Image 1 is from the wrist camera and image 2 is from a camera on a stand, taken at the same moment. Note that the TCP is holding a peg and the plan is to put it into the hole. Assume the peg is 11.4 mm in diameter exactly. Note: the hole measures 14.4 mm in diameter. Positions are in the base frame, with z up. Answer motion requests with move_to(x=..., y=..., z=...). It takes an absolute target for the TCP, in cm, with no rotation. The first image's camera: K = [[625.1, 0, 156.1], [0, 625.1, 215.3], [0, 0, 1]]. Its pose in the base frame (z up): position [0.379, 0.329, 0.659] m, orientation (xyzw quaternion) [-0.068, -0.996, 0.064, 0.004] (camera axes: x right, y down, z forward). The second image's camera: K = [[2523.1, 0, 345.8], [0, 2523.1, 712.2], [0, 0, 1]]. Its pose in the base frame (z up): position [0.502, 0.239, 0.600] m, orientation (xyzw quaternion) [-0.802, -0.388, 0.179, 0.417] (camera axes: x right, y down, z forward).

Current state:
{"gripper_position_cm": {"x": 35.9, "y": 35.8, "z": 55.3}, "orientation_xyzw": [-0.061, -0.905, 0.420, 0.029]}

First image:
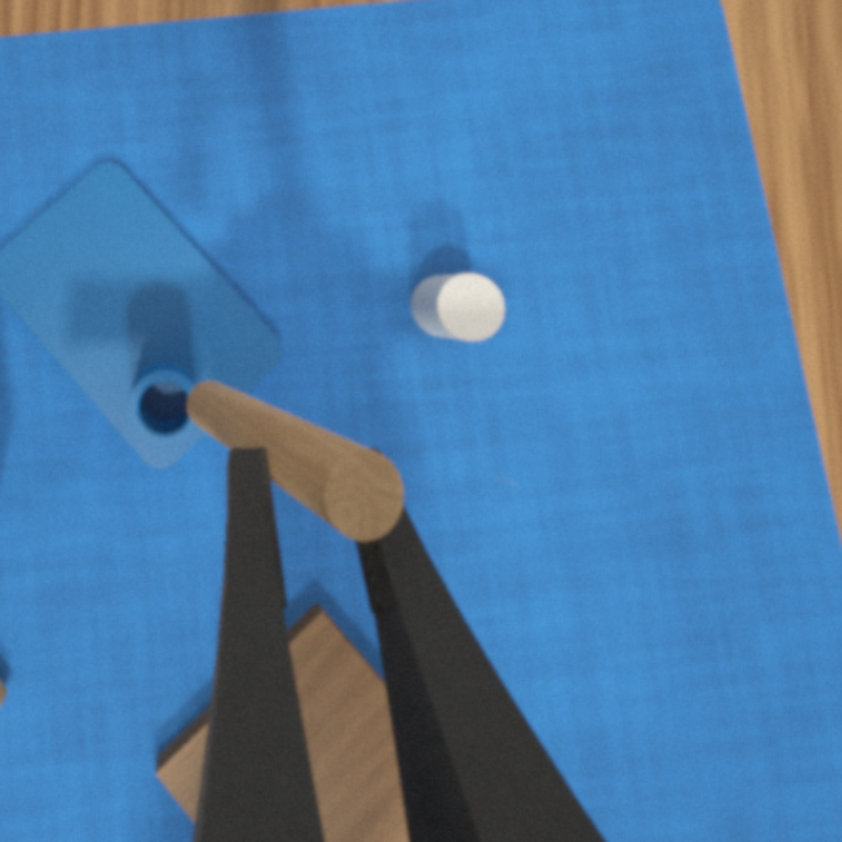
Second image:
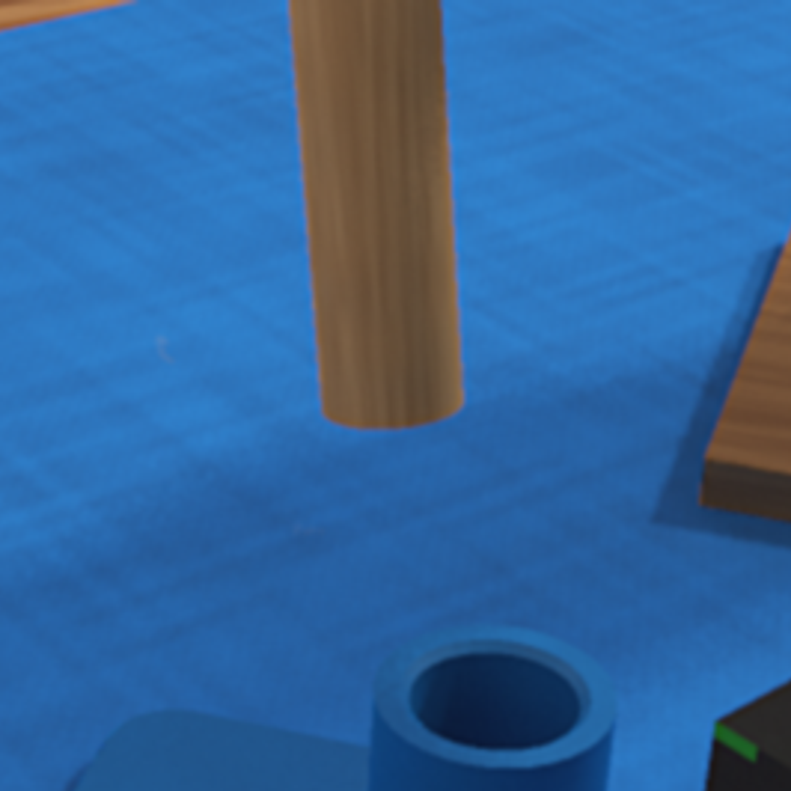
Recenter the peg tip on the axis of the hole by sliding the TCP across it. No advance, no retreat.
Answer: move_to(x=37.0, y=36.1, z=55.3)
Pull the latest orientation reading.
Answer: [-0.061, -0.905, 0.420, 0.029]
